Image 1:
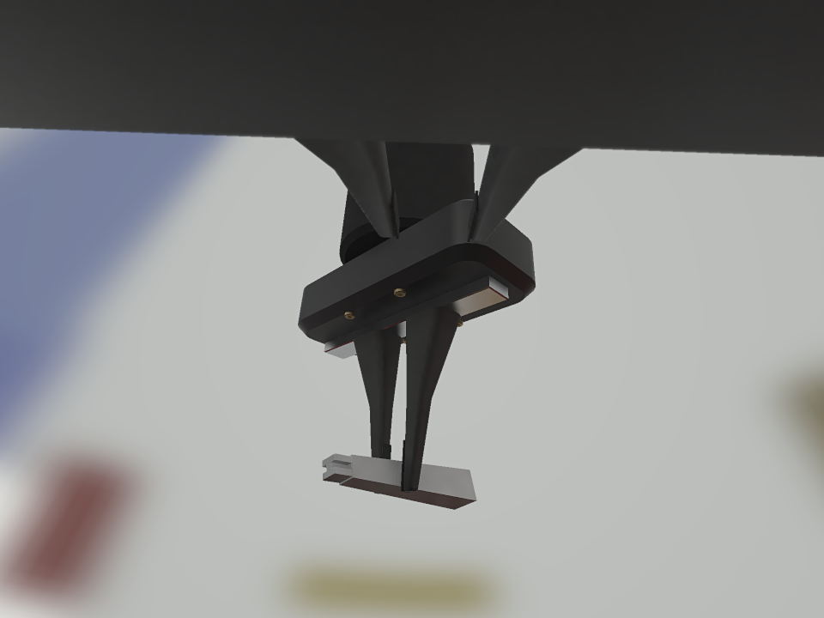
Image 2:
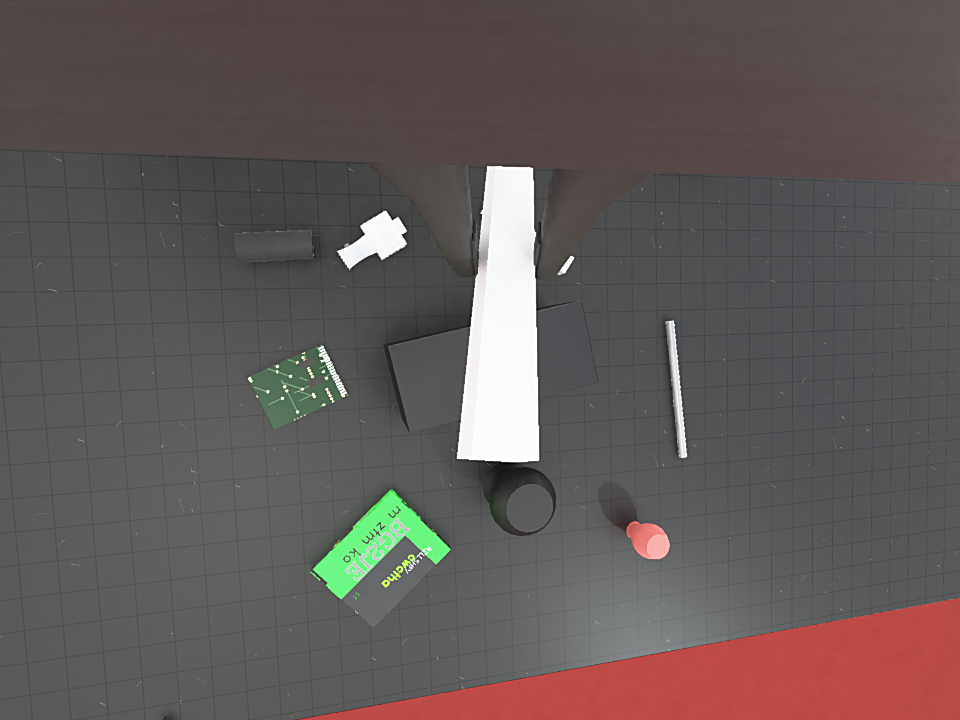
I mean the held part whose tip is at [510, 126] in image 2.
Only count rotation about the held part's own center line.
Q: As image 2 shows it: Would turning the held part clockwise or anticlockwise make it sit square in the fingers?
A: anticlockwise
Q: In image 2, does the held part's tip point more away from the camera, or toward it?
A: away
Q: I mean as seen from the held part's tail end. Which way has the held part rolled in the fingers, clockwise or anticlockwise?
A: clockwise
